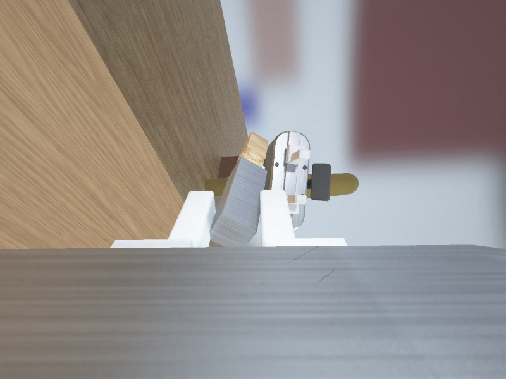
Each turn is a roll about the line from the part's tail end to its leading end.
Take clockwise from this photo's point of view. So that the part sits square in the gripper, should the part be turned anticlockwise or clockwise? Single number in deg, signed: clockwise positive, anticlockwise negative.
-29

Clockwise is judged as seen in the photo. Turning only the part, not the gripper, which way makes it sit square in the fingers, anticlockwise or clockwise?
anticlockwise

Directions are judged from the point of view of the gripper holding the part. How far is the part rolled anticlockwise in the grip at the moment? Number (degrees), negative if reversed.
-29
